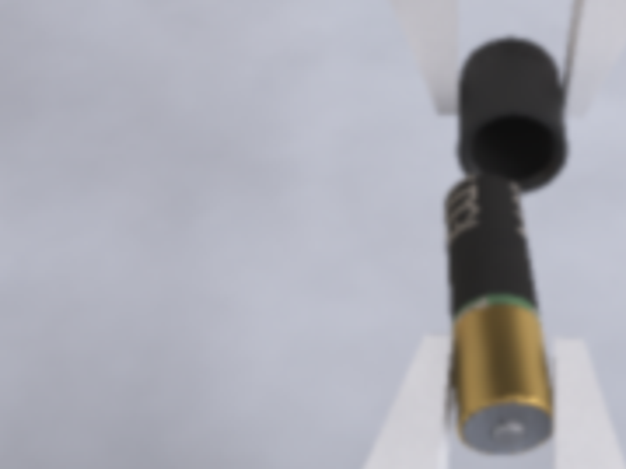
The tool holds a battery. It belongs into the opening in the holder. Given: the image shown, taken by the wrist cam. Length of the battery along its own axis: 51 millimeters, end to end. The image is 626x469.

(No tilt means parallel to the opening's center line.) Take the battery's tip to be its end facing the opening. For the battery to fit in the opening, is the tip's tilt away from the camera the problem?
Yes
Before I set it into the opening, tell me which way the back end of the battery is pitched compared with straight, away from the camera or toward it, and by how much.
Toward the camera by 3.9°
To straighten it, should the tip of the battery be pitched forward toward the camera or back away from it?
The tip should be pitched forward toward the camera.
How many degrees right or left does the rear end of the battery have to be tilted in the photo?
4.1° left.
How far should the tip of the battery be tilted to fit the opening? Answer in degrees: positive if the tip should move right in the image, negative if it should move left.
+4.1°
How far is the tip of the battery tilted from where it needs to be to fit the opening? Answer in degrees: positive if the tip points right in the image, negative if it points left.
-4.1°
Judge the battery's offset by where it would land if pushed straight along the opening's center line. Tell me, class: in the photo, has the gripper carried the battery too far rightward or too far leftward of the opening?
It has carried it too far leftward.
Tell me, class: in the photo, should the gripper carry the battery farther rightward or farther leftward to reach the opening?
It should carry it farther rightward.
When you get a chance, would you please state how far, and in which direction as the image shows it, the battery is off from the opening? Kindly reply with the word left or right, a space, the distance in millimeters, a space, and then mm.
left 6.0 mm
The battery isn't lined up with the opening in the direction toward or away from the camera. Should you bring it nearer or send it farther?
Farther
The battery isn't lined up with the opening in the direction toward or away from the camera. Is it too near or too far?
Too near
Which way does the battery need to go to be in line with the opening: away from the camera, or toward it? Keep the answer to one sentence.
It needs to go away from the camera.
